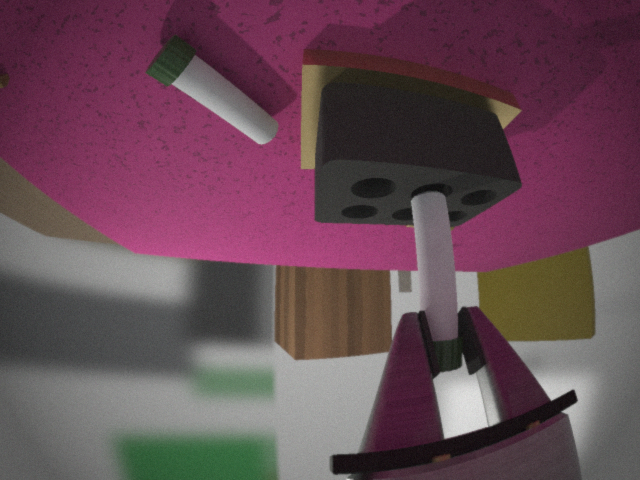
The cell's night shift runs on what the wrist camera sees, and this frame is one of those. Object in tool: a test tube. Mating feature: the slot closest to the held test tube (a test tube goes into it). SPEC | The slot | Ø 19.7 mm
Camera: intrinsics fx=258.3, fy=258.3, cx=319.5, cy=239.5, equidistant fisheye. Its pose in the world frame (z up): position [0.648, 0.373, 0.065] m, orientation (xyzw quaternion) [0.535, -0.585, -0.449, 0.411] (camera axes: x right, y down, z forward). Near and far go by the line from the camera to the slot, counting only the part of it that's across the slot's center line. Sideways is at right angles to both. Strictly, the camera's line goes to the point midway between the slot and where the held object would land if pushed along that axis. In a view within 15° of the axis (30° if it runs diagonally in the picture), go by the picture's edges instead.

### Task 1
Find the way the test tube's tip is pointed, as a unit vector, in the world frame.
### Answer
[0.00, 0.00, -1.00]

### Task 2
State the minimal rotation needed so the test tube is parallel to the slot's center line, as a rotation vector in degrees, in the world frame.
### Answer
[0, 0, 0]

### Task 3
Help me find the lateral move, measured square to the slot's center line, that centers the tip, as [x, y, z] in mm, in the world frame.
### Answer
[1.1, -1.8, 0.0]

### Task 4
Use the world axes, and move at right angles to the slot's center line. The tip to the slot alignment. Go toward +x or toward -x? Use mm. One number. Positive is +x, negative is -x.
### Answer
1

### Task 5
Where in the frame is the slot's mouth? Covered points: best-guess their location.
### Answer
(431, 193)

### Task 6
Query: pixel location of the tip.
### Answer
(428, 198)

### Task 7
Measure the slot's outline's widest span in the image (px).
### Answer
42

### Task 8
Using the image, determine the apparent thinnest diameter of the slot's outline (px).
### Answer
17

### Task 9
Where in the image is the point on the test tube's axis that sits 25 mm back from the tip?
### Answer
(434, 252)

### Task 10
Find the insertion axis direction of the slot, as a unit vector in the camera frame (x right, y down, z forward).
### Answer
[0.00, -0.97, 0.26]

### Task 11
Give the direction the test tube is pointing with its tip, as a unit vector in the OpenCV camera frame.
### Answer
[0.00, -0.97, 0.26]

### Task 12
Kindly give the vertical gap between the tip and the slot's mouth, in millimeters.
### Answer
2

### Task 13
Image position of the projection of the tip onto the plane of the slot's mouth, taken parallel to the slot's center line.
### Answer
(427, 194)
